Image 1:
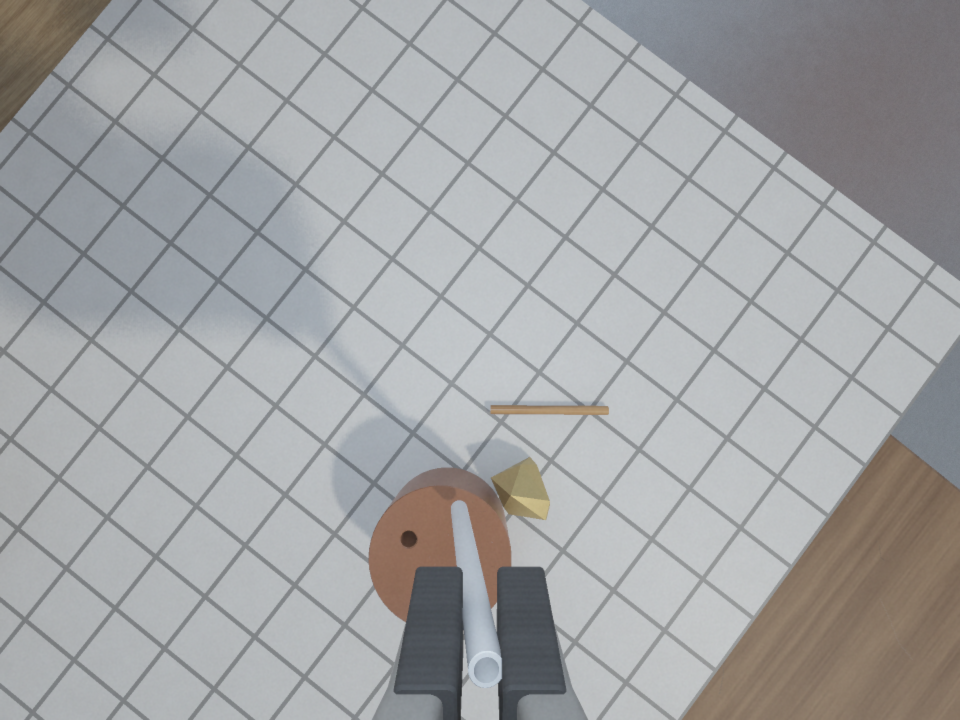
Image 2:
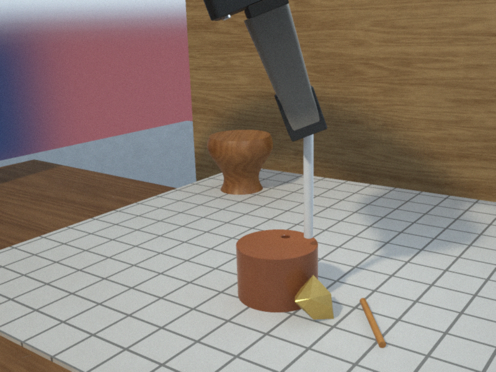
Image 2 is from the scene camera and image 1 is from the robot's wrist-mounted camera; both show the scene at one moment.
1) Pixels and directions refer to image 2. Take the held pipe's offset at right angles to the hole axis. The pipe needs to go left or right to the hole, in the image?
Left
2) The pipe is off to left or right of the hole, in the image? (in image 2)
Right
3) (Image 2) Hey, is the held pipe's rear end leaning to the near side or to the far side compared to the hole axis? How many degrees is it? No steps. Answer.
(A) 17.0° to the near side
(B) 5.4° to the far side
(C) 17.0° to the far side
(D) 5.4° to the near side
D
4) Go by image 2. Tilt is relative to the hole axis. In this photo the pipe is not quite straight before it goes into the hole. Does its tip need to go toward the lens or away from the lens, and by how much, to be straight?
Toward the lens, 5.4°
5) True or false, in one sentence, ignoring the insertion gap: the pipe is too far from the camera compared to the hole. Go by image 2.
False, it is not too far from the camera.
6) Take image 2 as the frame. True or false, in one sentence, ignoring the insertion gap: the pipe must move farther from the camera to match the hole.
True, it must move farther from the camera.
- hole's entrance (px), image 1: (408, 539)
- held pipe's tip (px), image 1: (459, 508)
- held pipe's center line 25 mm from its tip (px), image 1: (462, 530)
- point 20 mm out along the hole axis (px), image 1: (399, 559)
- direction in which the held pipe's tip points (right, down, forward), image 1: [-0.09, 0.04, 0.99]
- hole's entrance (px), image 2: (285, 236)
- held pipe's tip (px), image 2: (308, 236)
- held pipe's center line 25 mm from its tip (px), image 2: (308, 202)
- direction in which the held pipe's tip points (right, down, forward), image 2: [0.04, 0.93, 0.36]
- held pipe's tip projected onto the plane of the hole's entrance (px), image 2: (308, 246)
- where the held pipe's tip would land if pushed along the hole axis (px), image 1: (459, 503)
